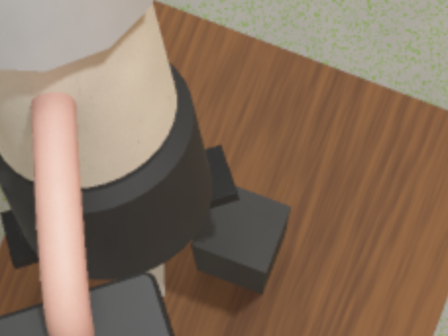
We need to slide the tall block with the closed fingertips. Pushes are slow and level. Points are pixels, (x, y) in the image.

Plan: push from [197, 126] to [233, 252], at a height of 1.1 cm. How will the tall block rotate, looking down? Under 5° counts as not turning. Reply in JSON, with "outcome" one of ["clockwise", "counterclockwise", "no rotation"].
{"outcome": "counterclockwise"}
